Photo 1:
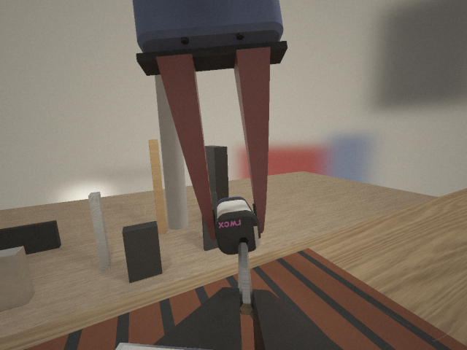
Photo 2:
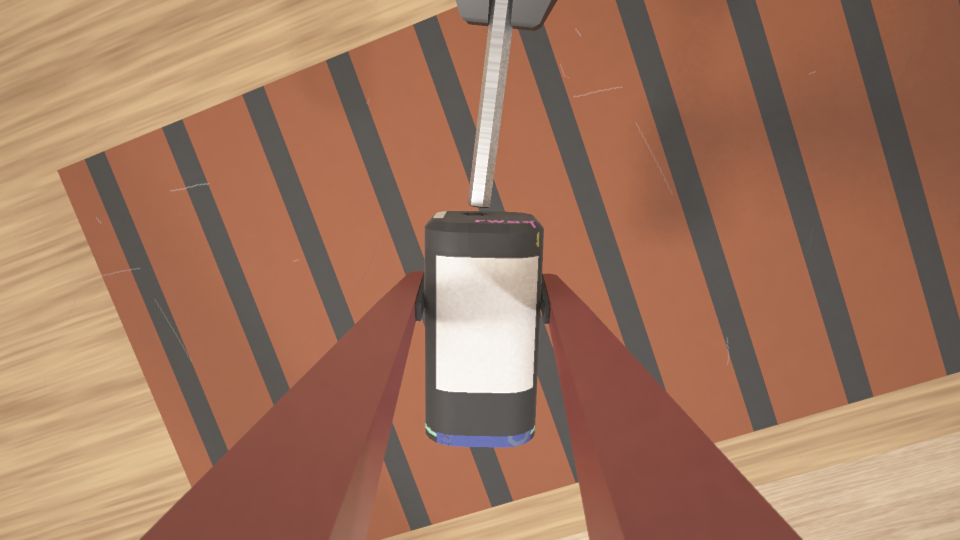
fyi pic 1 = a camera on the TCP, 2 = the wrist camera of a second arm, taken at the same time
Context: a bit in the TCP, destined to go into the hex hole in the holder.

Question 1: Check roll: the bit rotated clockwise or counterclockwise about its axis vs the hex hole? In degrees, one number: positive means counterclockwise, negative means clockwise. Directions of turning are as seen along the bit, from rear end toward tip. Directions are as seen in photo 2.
-11

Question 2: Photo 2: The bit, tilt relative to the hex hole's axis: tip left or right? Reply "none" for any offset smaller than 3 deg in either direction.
Left

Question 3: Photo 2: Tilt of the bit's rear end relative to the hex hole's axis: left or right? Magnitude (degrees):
Right, 6 deg
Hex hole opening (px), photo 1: (243, 242)
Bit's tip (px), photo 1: (243, 246)
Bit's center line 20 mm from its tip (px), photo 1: (243, 265)
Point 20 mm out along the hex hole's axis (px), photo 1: (248, 259)
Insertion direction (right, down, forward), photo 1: [-0.08, -0.09, 0.99]
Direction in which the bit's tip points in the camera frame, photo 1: [0.02, -0.09, 1.00]
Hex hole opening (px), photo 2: (475, 214)
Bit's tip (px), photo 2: (478, 206)
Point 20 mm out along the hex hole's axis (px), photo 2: (476, 124)
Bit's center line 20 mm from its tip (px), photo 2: (489, 118)
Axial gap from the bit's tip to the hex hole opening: 1.6 mm
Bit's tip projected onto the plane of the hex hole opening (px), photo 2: (478, 213)
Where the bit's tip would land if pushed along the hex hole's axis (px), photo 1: (242, 244)

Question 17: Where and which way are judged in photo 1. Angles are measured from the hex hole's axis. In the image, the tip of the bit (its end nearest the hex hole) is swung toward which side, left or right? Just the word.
right
